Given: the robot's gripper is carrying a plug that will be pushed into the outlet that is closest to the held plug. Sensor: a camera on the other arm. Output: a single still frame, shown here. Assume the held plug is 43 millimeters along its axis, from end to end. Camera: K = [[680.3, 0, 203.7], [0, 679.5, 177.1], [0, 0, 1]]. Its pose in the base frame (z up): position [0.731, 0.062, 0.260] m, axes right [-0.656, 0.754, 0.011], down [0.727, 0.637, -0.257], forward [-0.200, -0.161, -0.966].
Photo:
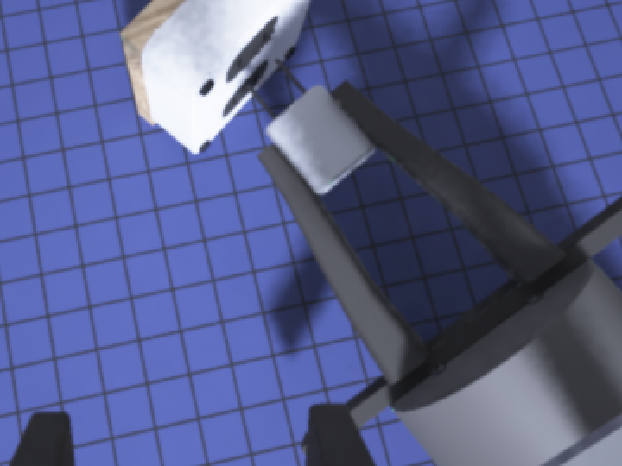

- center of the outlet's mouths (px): [252, 50]
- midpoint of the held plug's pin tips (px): [262, 73]
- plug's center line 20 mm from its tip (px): [301, 118]
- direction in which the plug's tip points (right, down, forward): [-0.62, -0.77, 0.19]
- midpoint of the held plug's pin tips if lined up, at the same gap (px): [269, 64]
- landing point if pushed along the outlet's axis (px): [245, 59]
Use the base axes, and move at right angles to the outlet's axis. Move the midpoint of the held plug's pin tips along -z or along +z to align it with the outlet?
+z
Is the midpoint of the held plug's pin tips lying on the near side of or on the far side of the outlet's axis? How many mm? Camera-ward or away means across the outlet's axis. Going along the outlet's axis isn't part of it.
Can't tell exactly from this view: somewhere between 7.0 mm to the near side and 4.0 mm to the far side. I'd look again from closer, or from another side.
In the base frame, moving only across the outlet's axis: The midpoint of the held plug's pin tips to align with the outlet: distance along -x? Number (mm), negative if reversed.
3.2
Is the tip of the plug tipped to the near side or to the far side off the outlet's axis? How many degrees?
3.6° to the far side
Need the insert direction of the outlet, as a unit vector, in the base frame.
[0.00, -1.00, 0.00]
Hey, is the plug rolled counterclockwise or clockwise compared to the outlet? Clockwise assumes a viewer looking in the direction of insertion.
counterclockwise
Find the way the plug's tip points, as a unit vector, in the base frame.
[-0.19, -0.98, 0.01]
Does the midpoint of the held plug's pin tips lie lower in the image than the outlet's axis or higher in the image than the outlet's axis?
lower
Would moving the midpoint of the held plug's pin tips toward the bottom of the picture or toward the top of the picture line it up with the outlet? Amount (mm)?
3.8 mm up
